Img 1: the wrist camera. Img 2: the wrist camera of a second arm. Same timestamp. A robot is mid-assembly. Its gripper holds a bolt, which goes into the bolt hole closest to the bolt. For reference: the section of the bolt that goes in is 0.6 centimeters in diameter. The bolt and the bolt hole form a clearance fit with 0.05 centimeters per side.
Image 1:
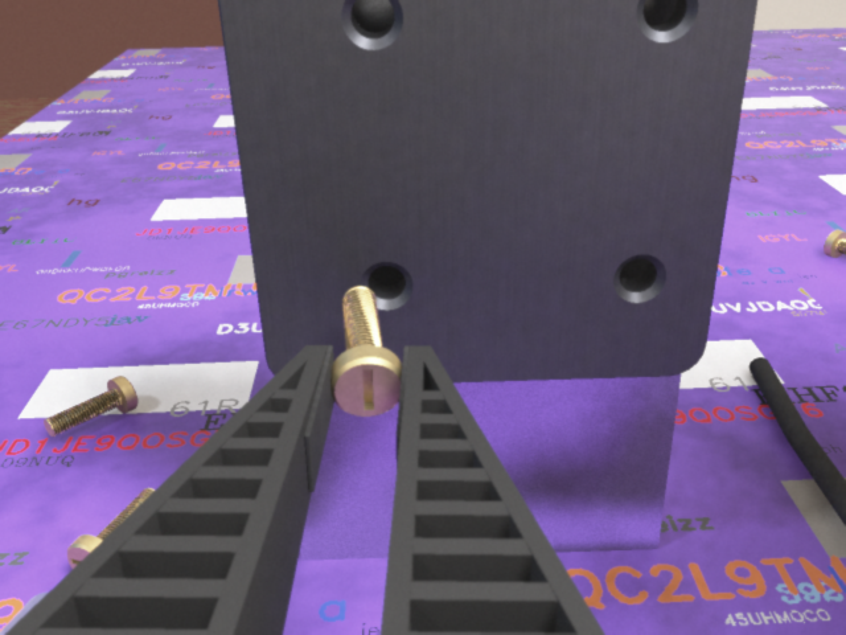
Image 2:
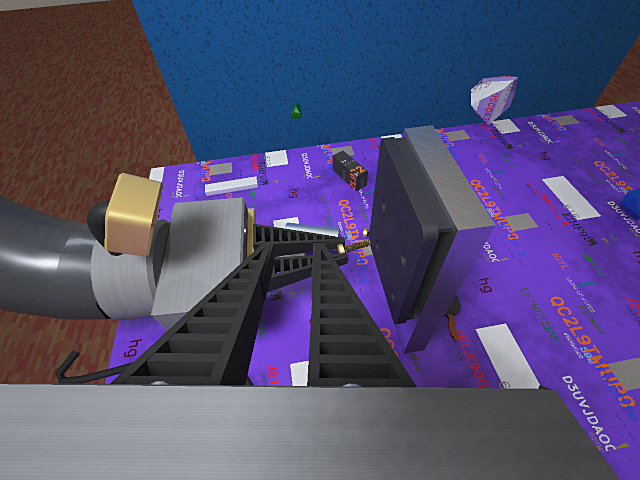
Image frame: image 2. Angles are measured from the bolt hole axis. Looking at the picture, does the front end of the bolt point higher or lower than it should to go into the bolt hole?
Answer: higher
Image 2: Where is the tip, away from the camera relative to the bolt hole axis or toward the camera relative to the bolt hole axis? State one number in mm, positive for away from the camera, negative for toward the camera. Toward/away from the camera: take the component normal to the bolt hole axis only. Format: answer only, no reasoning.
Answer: +2.9
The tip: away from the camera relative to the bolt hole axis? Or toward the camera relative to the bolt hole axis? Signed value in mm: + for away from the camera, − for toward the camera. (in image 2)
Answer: +2.9
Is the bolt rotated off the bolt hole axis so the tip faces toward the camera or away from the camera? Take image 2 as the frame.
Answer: Toward
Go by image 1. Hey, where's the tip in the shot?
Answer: (359, 300)
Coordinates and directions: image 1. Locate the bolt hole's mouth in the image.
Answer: (386, 286)
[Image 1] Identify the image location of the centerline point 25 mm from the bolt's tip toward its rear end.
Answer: (367, 386)
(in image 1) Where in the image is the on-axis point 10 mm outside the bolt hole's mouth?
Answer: (385, 311)
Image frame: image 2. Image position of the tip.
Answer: (369, 242)
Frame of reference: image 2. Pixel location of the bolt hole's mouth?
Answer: (377, 246)
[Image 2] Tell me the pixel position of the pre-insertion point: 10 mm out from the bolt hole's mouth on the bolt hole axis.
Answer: (364, 247)
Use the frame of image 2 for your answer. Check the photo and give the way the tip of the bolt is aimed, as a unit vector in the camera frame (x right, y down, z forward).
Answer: [0.96, -0.28, 0.04]
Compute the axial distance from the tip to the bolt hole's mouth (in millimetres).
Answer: 5.0 mm
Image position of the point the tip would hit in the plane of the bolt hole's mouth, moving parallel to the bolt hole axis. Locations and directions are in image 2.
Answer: (375, 241)
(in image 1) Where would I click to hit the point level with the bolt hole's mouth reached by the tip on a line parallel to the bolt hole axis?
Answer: (361, 287)
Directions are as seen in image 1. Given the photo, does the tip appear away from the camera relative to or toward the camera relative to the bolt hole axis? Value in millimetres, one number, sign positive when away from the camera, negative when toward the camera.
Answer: +0.8
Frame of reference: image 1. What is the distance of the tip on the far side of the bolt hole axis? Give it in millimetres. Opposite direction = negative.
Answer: +0.8
